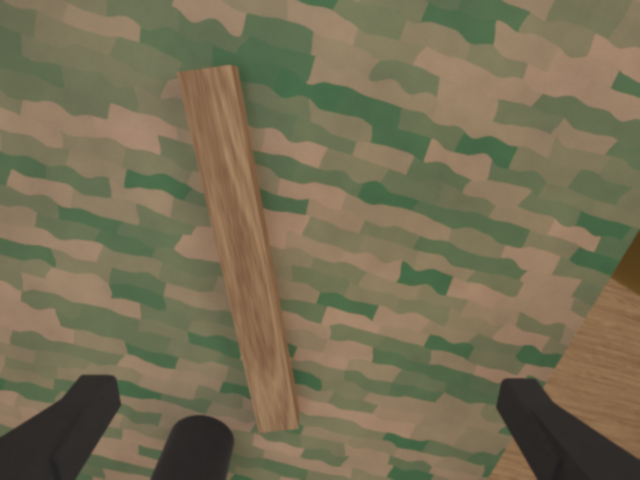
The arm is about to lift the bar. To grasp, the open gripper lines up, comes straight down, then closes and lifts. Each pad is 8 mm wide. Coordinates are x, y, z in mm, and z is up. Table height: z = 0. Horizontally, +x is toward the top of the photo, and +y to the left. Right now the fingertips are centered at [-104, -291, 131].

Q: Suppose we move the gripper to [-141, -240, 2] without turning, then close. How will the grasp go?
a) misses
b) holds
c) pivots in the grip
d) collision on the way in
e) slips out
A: b

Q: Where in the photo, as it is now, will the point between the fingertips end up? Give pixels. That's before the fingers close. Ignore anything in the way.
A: [226, 293]

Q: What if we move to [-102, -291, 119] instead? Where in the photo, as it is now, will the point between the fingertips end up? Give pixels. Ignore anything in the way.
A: [310, 358]

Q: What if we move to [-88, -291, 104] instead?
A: [310, 291]
